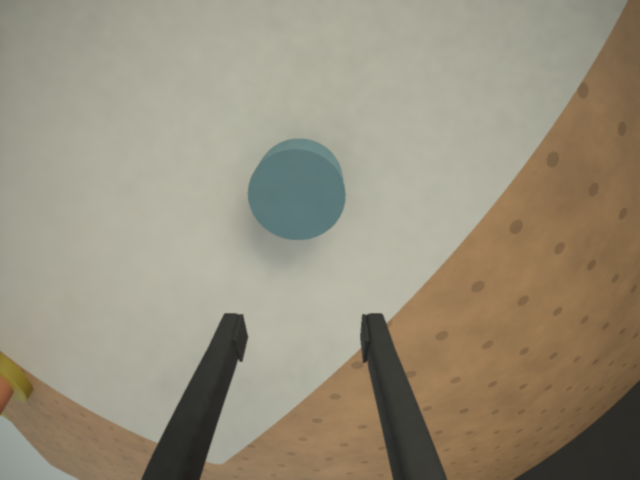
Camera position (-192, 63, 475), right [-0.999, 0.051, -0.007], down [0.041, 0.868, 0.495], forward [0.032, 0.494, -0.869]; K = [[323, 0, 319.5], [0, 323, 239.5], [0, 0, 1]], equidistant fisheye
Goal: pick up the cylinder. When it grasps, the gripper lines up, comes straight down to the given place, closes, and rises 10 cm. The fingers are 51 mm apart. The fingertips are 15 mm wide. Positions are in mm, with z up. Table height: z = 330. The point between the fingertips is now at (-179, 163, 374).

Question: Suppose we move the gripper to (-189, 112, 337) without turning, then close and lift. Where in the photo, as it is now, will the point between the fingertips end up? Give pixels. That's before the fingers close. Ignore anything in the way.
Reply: (320, 183)

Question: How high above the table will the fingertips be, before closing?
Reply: 7 mm

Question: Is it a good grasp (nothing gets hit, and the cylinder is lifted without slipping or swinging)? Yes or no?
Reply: No

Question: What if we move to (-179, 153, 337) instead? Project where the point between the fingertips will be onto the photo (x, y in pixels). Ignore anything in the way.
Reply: (304, 260)

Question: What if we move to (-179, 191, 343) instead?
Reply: (309, 322)

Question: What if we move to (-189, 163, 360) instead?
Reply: (326, 305)

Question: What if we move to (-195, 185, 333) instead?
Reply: (338, 301)
